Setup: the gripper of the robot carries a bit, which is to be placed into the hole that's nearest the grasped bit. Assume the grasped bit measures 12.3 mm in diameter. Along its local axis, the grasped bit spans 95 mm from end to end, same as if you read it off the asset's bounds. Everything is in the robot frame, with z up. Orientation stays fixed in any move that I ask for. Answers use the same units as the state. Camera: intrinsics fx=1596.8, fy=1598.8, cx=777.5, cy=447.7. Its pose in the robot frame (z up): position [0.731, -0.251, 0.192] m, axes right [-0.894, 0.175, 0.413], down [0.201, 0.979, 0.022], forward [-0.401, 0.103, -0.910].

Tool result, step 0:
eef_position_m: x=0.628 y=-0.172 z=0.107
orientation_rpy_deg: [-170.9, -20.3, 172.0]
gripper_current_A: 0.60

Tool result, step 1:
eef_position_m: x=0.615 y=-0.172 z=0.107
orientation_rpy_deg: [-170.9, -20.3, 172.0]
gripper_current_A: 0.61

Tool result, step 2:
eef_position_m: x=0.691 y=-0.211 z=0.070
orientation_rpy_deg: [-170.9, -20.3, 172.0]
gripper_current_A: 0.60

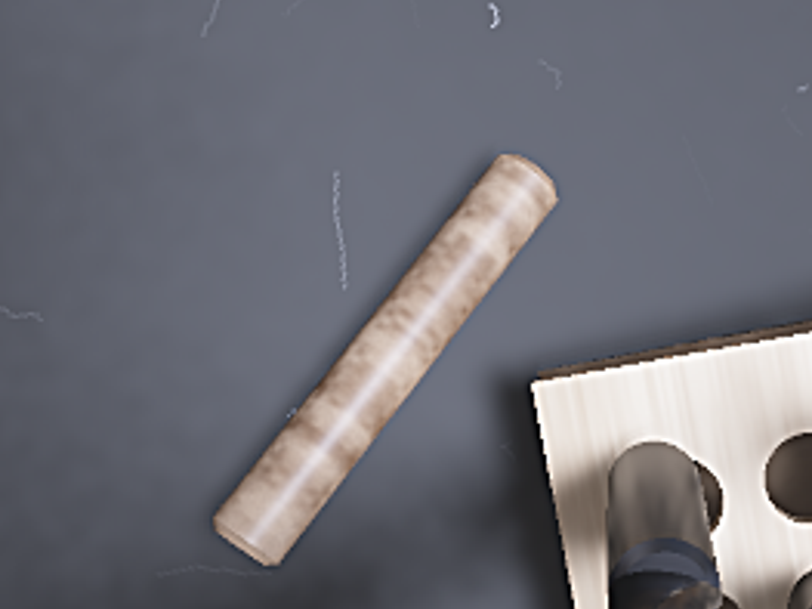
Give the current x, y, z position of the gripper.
x=0.691 y=-0.211 z=0.070

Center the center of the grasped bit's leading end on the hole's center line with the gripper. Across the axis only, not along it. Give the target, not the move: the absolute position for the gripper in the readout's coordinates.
x=0.689 y=-0.207 z=0.071

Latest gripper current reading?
0.60 A
